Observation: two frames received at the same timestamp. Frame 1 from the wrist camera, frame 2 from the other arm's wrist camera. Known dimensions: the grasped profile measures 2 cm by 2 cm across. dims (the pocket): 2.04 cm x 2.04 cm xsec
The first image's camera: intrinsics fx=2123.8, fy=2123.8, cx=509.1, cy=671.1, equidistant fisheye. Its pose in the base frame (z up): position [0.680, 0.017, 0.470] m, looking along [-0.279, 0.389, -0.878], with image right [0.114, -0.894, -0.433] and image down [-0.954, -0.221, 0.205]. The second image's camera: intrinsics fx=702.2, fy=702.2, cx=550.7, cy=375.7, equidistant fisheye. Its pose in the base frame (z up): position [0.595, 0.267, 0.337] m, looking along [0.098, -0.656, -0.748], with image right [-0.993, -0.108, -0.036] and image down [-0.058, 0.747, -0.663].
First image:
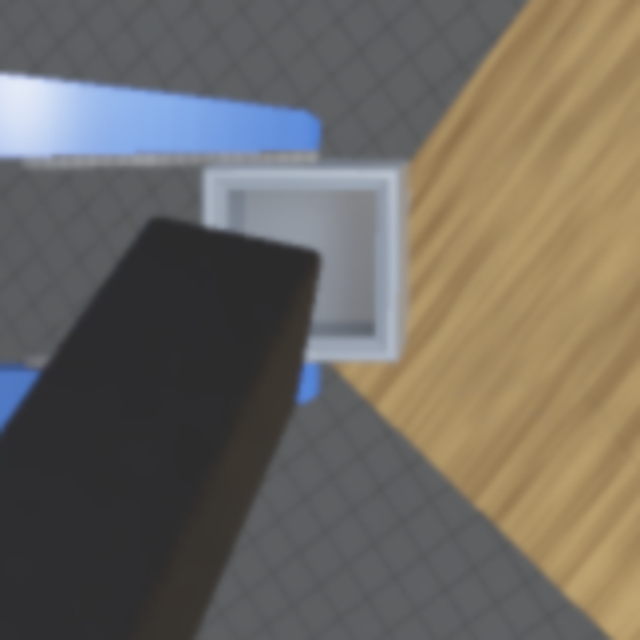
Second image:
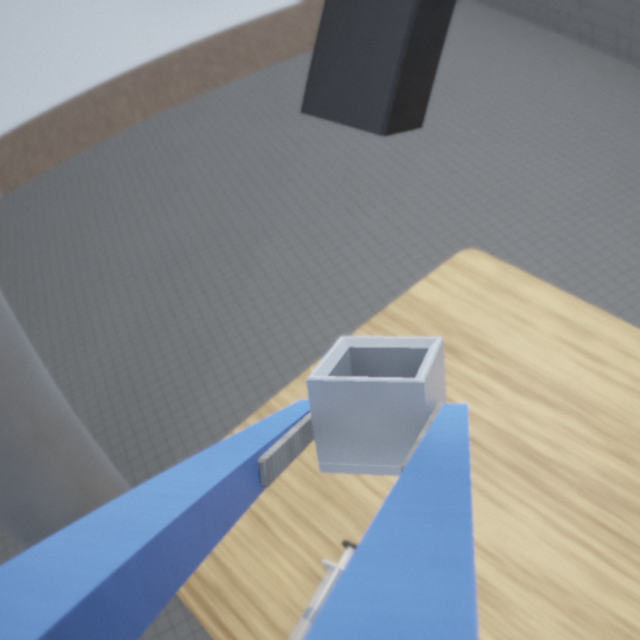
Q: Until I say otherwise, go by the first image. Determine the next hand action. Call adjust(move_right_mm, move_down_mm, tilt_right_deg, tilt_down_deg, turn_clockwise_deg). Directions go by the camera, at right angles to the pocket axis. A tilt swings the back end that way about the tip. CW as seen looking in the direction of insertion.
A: adjust(2.8, -0.4, 5, -16, -12)
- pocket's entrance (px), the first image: (300, 265)
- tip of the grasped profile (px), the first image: (222, 314)
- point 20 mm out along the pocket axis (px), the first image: (282, 279)
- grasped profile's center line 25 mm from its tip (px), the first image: (168, 409)
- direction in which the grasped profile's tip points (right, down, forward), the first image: [0.10, -0.53, 0.84]
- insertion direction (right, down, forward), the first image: [0.01, -0.28, 0.96]
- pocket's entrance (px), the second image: (378, 356)
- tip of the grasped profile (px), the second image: (362, 119)
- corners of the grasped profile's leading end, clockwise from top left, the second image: (297, 112), (345, 104), (424, 127), (384, 137)
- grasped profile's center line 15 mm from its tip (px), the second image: (379, 49)
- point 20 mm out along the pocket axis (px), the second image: (371, 272)
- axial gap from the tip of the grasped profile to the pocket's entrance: 54 mm
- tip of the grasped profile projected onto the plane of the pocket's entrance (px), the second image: (377, 360)
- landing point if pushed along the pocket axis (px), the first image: (279, 268)
